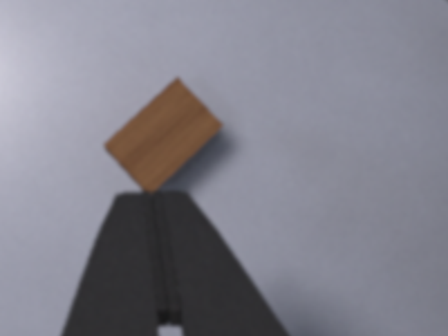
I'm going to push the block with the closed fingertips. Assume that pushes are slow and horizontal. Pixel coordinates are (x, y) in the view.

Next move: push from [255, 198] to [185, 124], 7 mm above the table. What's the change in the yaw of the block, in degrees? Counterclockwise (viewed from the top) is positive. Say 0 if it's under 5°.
24
